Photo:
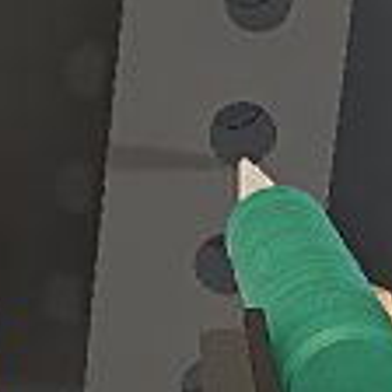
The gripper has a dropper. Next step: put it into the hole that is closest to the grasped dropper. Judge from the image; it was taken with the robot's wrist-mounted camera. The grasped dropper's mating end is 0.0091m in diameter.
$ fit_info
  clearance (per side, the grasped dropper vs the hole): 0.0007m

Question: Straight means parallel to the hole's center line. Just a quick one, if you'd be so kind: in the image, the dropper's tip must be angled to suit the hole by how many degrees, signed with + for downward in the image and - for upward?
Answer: -3°
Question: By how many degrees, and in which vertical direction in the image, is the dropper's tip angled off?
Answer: 3° down
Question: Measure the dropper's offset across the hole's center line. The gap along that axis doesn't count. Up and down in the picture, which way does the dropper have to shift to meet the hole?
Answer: Up
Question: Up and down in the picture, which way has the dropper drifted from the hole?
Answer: Down
